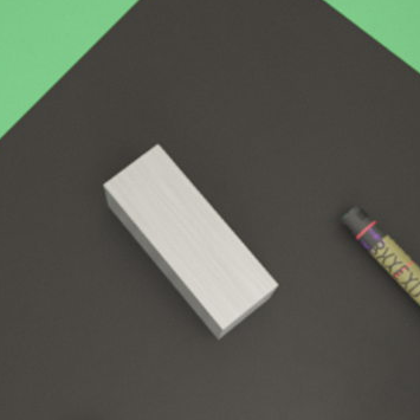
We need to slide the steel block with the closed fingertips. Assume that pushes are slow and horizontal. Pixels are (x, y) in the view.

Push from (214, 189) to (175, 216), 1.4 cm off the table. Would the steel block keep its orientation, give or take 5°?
No
